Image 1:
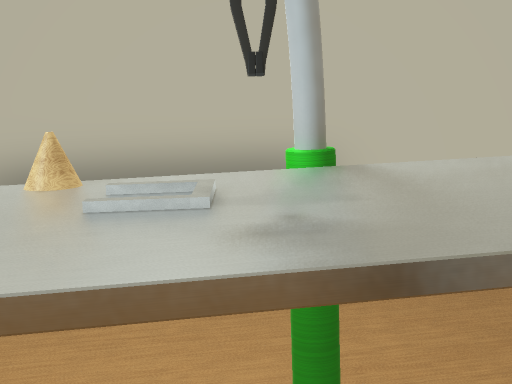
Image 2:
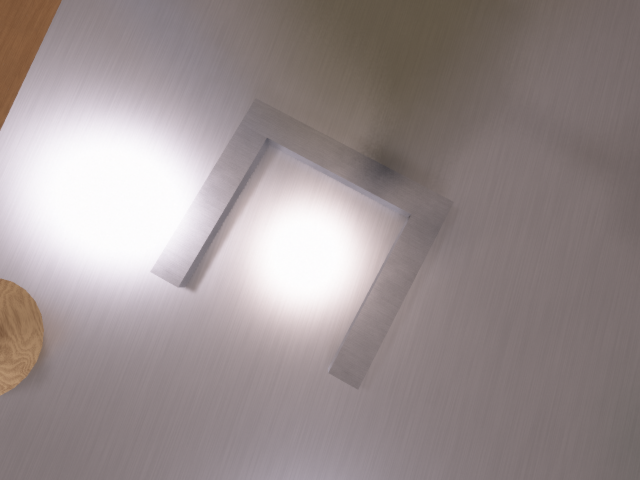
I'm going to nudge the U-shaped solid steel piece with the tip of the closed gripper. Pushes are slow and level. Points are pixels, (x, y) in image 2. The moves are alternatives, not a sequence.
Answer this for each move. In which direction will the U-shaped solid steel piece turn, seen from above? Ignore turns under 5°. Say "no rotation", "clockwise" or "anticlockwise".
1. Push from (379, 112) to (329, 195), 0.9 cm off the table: no rotation
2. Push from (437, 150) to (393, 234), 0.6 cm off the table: clockwise
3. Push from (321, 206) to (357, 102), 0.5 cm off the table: no rotation
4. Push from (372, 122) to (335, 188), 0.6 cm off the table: no rotation
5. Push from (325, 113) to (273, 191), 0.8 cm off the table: anticlockwise
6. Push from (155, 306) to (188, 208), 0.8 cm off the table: clockwise
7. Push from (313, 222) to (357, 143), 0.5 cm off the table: no rotation
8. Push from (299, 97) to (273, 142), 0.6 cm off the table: anticlockwise
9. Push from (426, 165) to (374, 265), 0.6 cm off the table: clockwise
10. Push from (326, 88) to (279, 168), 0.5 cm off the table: anticlockwise
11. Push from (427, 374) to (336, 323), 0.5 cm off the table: clockwise
